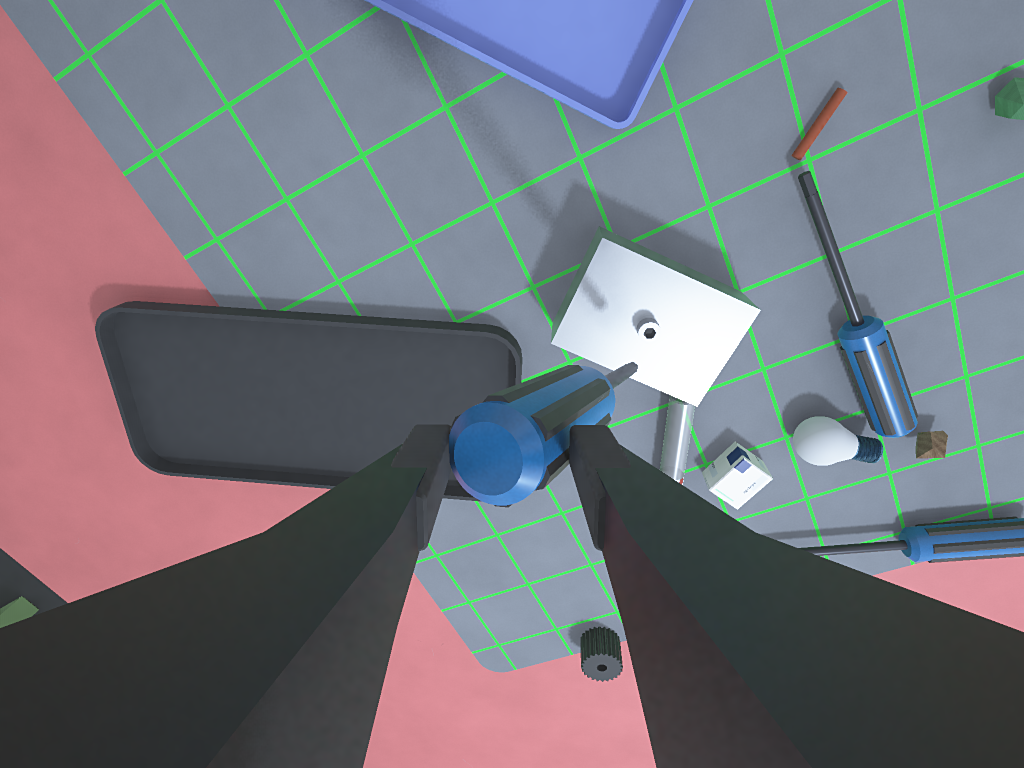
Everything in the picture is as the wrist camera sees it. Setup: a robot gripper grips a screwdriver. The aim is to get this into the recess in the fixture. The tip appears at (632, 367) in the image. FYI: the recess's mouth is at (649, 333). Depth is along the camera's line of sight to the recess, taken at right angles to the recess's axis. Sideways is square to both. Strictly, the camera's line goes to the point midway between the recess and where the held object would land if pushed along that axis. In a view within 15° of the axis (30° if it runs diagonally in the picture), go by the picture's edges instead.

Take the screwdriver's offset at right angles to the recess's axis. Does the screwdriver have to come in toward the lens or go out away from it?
in
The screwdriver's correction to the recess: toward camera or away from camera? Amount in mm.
Toward camera, 4 mm.
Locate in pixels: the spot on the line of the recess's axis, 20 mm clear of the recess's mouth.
(656, 349)
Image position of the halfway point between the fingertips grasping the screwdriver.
(511, 445)
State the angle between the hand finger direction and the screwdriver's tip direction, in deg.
23
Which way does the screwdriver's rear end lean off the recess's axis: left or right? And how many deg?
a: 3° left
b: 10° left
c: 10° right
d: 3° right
b
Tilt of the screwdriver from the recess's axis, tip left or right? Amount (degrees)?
10° right
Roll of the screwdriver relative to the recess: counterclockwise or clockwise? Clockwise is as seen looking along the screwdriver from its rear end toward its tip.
counterclockwise
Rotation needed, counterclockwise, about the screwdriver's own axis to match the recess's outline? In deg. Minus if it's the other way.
-23
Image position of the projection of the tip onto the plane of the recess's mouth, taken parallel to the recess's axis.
(627, 348)
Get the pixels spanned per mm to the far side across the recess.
2.0
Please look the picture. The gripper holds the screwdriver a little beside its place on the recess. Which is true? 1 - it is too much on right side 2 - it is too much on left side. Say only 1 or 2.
2
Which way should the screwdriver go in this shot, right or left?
It should go right.
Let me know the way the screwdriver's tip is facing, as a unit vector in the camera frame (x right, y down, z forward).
[0.37, -0.15, 0.92]
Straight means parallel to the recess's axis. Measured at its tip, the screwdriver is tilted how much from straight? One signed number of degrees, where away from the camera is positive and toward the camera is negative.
+21°
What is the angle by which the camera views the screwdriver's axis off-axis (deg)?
12
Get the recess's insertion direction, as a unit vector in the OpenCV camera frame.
[0.08, -0.43, 0.90]
